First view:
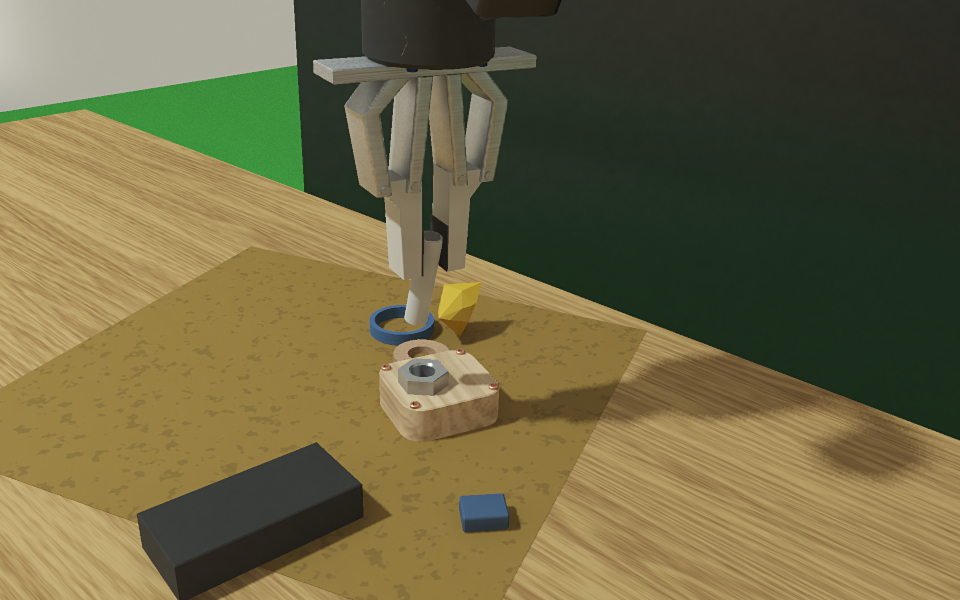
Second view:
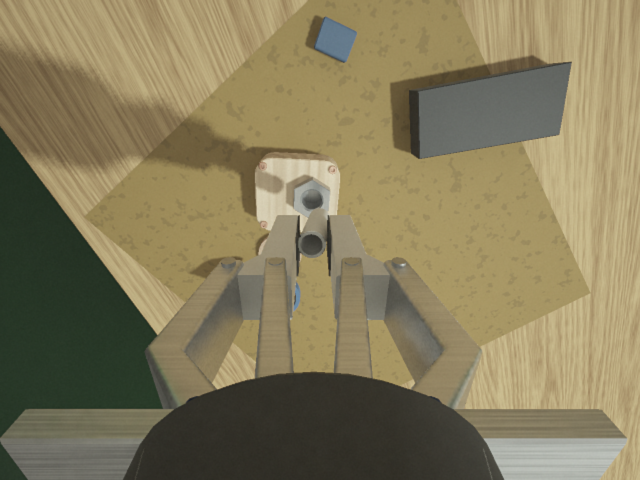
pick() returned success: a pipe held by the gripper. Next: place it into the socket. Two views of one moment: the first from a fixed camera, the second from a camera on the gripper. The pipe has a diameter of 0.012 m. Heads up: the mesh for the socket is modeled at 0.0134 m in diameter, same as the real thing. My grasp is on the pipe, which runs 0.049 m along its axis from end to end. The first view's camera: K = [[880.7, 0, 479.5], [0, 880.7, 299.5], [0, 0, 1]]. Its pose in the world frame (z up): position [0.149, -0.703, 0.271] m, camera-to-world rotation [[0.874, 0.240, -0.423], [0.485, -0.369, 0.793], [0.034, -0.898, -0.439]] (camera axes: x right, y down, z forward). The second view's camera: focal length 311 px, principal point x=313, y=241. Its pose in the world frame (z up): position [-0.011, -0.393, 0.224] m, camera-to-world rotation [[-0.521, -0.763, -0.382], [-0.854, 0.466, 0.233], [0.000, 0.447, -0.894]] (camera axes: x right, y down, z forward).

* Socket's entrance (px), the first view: x=423, y=369
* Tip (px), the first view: x=415, y=318
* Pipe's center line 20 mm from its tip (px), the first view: x=421, y=286
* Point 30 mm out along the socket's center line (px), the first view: x=423, y=320
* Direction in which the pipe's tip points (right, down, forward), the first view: [-0.19, 0.83, 0.52]
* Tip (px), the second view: x=319, y=218
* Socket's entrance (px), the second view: x=311, y=200
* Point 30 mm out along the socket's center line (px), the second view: x=311, y=217
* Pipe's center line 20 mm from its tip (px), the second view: x=316, y=227
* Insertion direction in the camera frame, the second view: [0.00, -0.45, 0.89]
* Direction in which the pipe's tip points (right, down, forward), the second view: [0.09, -0.29, 0.95]
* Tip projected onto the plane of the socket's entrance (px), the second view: x=318, y=200
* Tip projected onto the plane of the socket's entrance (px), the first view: x=415, y=371
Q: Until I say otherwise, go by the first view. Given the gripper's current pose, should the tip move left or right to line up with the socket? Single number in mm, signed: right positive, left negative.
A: 4.0
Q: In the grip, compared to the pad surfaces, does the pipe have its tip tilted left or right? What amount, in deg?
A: 4.9 degrees left
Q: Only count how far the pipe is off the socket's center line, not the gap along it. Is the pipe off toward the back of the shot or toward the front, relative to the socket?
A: Toward the front
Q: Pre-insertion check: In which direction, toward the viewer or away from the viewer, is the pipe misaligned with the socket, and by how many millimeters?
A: Toward the viewer, 2.2 mm
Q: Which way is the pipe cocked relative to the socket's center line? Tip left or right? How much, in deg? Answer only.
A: 8.6 degrees left
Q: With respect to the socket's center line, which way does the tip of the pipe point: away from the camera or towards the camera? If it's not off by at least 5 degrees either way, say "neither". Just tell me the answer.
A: Away
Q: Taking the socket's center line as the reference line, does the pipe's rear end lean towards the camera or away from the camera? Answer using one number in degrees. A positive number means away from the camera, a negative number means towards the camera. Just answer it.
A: -6.4
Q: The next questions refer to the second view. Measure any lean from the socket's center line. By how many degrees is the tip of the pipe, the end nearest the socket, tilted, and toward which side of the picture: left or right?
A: 4.8° to the right
